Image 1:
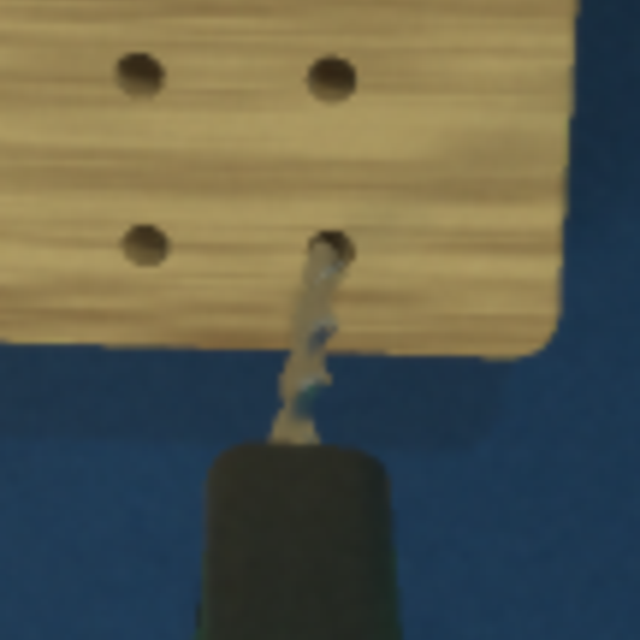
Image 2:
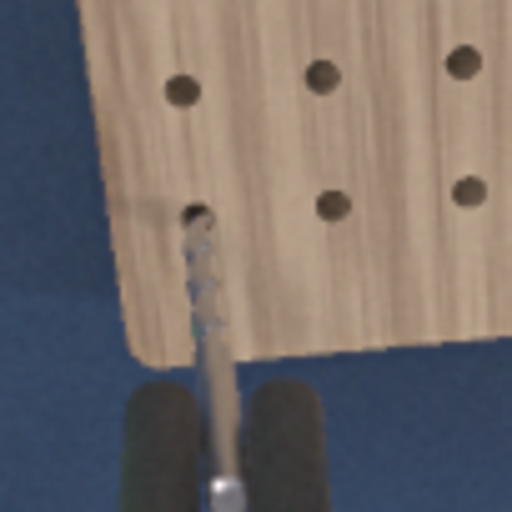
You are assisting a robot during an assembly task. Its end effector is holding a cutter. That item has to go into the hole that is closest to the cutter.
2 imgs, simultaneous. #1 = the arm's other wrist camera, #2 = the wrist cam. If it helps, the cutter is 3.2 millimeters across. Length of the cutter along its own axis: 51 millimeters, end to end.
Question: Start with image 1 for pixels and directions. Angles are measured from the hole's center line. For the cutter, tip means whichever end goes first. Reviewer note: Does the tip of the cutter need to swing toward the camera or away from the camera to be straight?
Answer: The tip needs to swing 3° toward the camera.
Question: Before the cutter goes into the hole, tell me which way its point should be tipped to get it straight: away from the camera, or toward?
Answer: Toward
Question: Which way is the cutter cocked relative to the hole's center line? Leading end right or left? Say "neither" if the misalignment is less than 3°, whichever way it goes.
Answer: neither
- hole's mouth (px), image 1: (331, 251)
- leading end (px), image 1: (328, 258)
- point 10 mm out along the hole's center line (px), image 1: (322, 321)
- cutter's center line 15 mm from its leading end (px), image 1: (311, 356)
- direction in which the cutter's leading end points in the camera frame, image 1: [0.10, -0.47, 0.88]
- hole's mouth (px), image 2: (197, 219)
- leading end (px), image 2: (197, 223)
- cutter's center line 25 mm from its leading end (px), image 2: (210, 339)
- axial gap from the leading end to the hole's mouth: 1.2 mm
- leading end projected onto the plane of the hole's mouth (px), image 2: (197, 218)
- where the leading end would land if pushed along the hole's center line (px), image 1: (329, 250)
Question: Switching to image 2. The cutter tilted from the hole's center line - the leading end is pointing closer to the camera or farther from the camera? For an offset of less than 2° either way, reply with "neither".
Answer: neither
